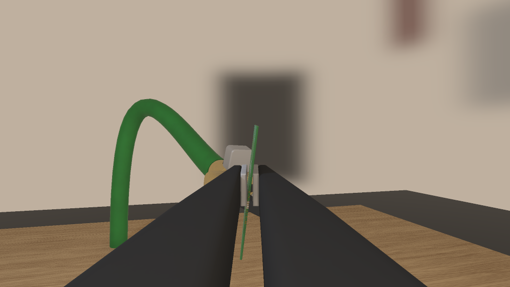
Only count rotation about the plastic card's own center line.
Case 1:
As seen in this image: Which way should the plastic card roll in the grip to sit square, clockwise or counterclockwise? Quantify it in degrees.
7 degrees counterclockwise
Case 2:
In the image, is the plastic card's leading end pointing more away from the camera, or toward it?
away
